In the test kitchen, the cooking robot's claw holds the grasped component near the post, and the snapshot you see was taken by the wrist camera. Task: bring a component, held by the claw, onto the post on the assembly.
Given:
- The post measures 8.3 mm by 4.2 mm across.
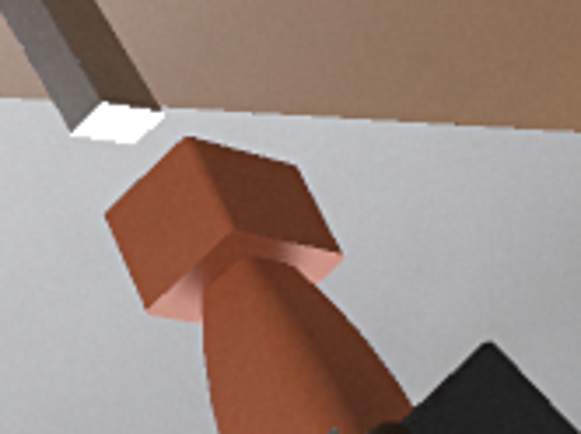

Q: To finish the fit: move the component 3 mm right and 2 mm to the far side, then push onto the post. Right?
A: Not yet. That move goes the wrong way. Swing the component's rear end 4 degrees right and 7 degrees to the far side, pivoting on its leading end. Shift the component 3 mm left and 2 mm to the far side. Then guide it straight on.
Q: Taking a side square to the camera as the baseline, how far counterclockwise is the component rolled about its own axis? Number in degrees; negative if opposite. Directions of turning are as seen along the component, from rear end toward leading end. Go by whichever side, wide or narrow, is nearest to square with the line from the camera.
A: 32
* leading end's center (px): [202, 188]
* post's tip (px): [118, 123]
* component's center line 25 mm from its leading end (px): [307, 405]
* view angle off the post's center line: 59 degrees
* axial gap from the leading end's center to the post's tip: 11 mm
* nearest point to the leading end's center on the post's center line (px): [173, 216]
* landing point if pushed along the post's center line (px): [147, 96]
